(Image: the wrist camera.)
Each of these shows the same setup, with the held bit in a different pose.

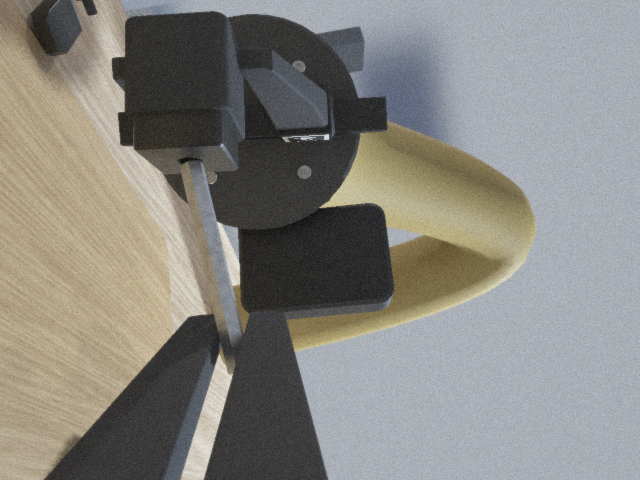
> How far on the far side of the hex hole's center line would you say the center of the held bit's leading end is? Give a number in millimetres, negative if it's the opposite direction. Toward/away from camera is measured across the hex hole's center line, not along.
-1.4
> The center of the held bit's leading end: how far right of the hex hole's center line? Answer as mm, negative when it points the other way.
0.2
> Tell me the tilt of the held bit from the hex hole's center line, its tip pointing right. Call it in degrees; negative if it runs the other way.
-12
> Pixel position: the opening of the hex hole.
(189, 161)

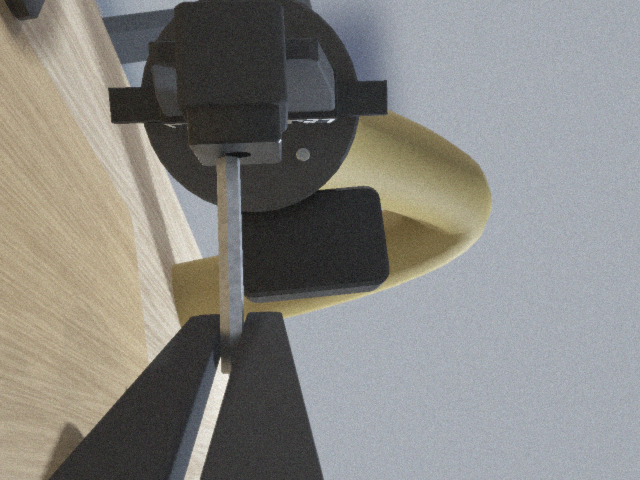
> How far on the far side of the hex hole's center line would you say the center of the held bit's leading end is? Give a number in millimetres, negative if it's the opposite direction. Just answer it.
1.4
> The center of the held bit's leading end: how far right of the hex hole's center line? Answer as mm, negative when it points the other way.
-1.9
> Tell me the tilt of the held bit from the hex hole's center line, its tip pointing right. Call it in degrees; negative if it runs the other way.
1
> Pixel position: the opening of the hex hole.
(238, 154)

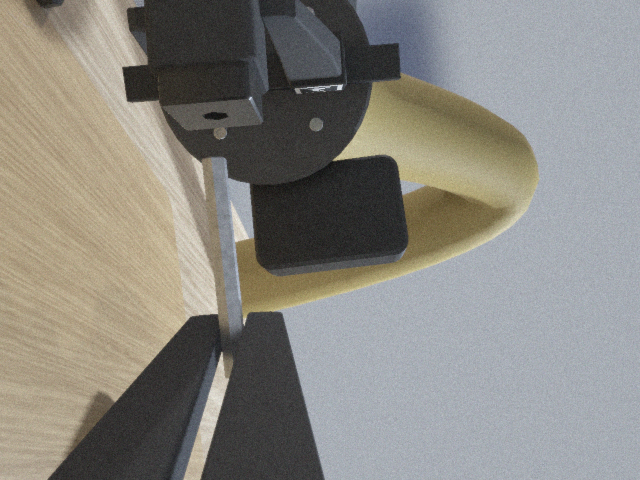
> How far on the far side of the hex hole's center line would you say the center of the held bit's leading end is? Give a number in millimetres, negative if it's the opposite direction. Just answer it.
-2.7
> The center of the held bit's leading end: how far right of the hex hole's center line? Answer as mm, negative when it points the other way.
-0.8
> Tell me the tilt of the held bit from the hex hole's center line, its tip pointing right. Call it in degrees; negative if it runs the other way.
-2
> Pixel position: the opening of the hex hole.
(215, 116)

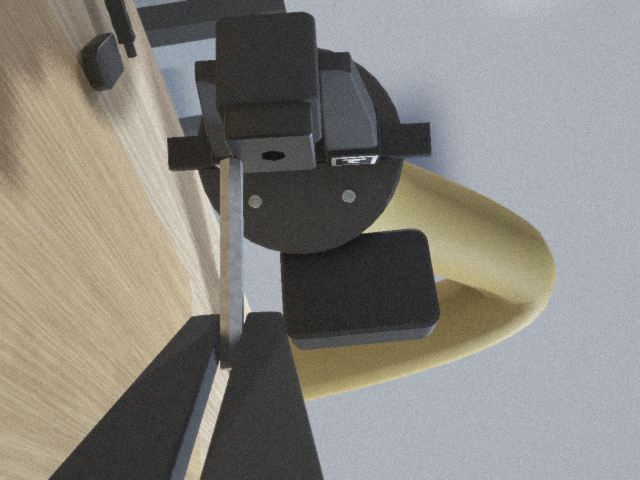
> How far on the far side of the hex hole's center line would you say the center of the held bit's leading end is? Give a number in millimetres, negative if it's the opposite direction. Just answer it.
1.7
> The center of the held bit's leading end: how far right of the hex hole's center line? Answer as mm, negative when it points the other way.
-7.8
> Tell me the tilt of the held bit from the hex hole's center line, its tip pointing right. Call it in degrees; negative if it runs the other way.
0
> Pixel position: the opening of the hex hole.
(273, 155)

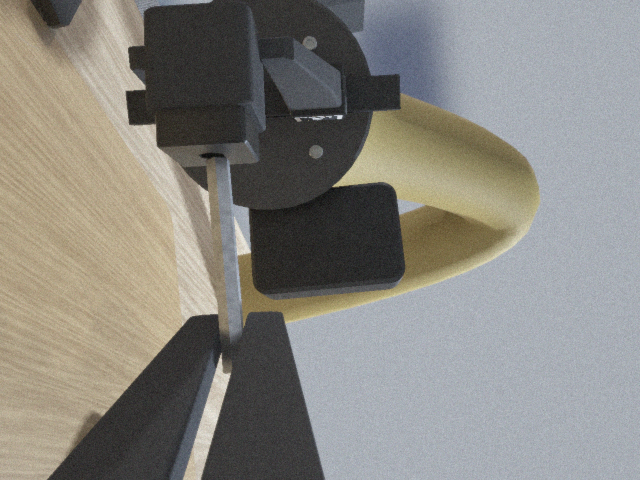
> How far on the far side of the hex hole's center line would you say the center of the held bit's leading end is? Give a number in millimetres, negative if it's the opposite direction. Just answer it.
0.3
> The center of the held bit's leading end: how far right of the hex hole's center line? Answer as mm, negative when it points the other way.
1.0
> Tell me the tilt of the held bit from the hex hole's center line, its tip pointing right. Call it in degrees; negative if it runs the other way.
-2
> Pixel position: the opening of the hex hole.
(211, 155)

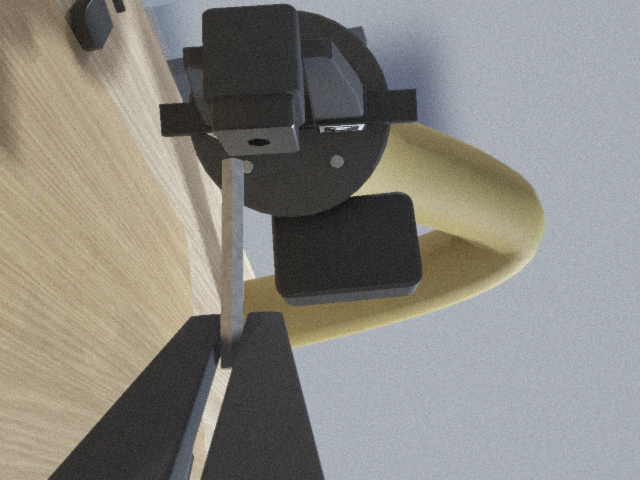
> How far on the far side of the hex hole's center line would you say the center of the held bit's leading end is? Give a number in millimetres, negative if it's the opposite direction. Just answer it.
-4.9
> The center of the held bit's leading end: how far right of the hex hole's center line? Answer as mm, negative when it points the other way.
-5.1
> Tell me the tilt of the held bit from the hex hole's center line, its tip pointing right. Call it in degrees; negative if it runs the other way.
1
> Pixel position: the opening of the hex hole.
(258, 142)

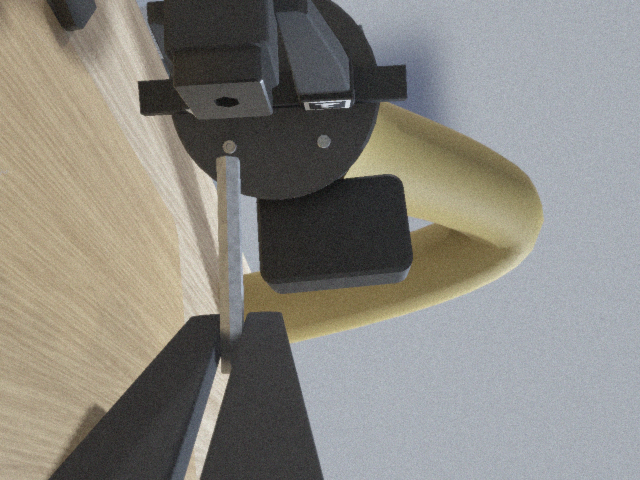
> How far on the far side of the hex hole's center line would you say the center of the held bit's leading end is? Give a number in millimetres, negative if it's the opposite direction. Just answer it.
0.0
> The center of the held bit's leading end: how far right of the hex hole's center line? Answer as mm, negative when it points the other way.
0.0
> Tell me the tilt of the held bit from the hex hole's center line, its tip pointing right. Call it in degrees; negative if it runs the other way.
0
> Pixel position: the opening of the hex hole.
(226, 102)

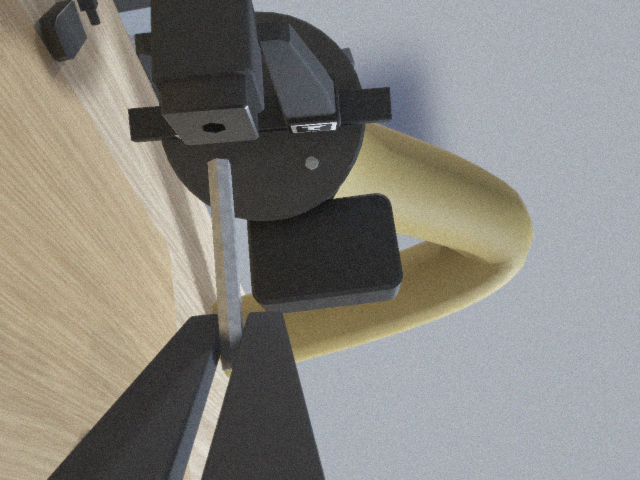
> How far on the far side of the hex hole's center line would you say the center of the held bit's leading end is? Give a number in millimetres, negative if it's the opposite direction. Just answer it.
-0.8
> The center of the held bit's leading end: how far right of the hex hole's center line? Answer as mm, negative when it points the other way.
0.7
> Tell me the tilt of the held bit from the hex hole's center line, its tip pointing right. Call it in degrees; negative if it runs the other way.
-2
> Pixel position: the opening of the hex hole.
(213, 127)
